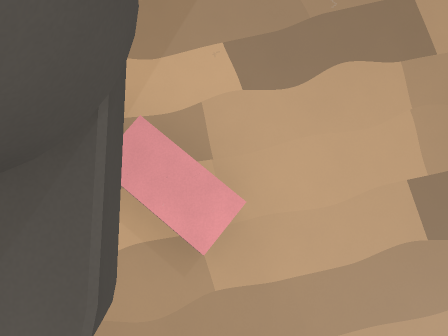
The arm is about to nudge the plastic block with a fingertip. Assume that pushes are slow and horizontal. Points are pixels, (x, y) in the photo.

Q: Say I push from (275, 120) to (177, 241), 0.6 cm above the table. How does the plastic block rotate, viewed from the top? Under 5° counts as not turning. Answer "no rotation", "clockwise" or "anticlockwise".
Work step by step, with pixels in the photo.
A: In the photo, it goes mostly down.
The center of mass is at (170, 185).
The push's line passes right of the center of mass.
Pushing down, right of the center of mass, turns it clockwise.
Answer: clockwise
